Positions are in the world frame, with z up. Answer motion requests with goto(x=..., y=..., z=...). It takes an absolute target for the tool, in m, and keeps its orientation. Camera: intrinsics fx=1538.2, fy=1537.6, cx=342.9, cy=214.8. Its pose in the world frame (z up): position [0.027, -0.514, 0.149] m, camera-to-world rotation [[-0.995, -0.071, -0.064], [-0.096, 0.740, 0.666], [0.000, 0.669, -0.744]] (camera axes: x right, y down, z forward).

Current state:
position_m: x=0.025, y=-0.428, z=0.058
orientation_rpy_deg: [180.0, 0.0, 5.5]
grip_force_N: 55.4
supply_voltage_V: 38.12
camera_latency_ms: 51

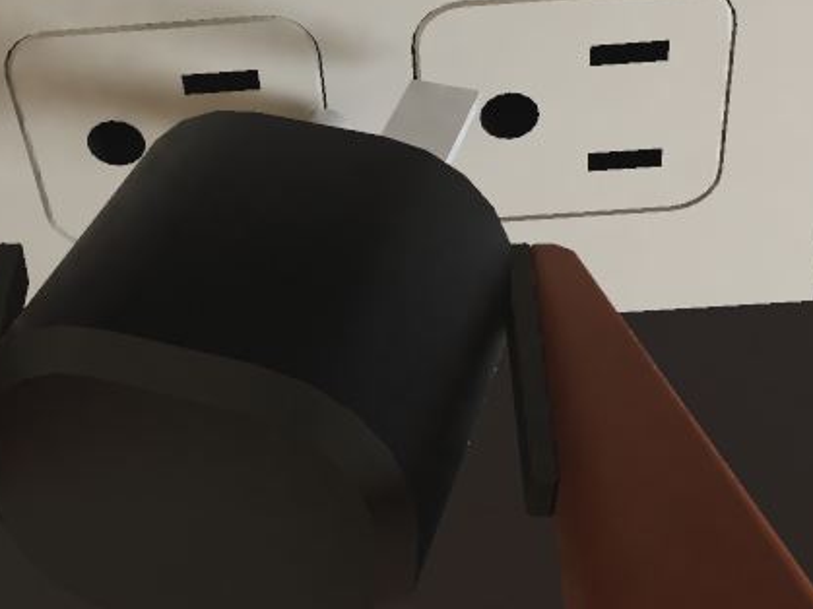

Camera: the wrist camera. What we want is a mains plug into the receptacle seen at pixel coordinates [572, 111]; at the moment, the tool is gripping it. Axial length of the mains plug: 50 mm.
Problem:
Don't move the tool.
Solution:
goto(x=0.025, y=-0.428, z=0.058)
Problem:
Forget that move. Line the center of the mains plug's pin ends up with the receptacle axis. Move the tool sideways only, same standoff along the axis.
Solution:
goto(x=0.008, y=-0.431, z=0.058)
